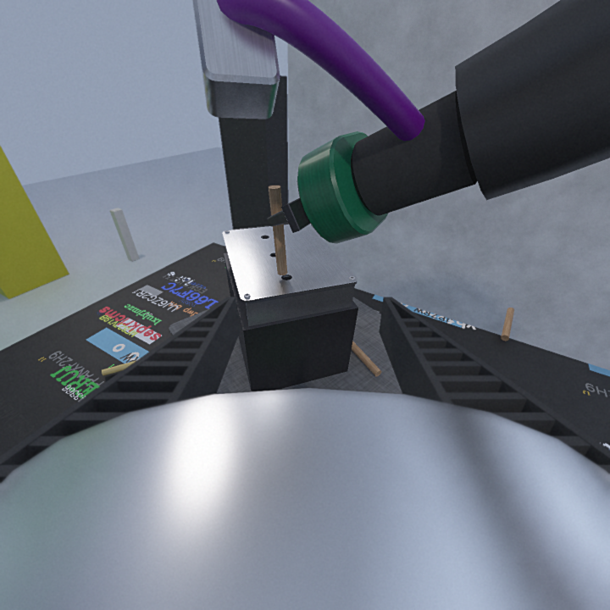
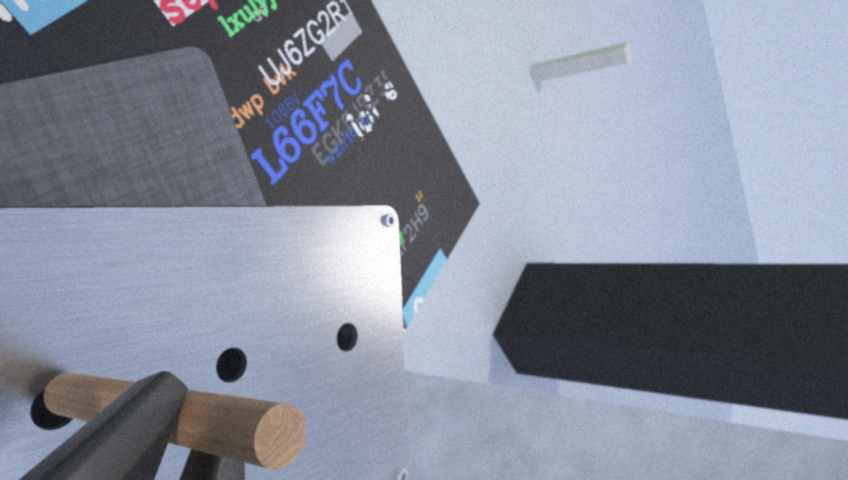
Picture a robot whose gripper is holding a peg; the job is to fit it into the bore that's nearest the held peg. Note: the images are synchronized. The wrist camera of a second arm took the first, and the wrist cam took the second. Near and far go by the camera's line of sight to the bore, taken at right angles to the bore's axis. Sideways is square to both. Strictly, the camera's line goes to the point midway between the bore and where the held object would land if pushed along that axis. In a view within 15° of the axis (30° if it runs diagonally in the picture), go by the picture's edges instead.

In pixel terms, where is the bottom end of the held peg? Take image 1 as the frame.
(282, 272)
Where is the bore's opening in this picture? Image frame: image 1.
(286, 277)
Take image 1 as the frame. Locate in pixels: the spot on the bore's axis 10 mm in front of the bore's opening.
(286, 267)
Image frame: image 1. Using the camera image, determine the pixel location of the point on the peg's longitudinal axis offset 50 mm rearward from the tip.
(277, 219)
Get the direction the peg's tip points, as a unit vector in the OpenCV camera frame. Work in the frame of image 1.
[0.03, 0.79, 0.61]
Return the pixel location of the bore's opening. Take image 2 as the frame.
(55, 407)
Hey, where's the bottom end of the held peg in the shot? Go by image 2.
(67, 393)
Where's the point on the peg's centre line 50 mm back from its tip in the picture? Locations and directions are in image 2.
(187, 417)
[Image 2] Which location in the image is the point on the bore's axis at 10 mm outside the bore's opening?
(73, 414)
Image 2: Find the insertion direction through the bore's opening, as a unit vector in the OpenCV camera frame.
[-0.77, 0.02, 0.63]
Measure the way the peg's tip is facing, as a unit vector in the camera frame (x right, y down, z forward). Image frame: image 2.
[-0.78, 0.08, 0.62]
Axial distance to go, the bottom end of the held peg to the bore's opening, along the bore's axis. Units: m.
0.005 m
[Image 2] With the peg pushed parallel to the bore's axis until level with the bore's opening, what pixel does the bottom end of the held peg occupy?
(58, 390)
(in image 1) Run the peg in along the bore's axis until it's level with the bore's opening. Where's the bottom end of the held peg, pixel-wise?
(282, 277)
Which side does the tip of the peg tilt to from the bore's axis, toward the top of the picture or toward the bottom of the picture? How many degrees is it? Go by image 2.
Down, 3°
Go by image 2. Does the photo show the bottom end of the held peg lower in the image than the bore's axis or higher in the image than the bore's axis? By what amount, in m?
Higher, 0.003 m
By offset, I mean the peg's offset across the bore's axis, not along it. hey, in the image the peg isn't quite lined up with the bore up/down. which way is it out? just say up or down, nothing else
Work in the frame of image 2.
up
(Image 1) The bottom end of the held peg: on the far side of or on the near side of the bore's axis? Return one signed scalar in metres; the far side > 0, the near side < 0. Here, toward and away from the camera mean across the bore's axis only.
0.000
